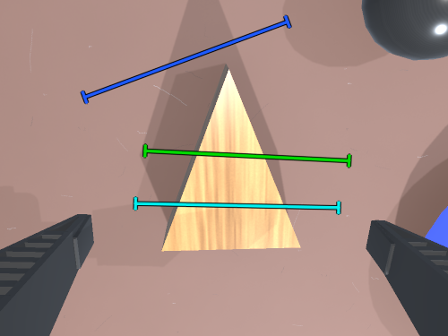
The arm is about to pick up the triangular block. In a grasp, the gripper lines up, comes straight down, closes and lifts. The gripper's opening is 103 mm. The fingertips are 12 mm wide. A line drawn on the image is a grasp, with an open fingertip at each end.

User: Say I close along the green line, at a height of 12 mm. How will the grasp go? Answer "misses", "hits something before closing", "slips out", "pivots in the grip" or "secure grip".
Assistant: secure grip
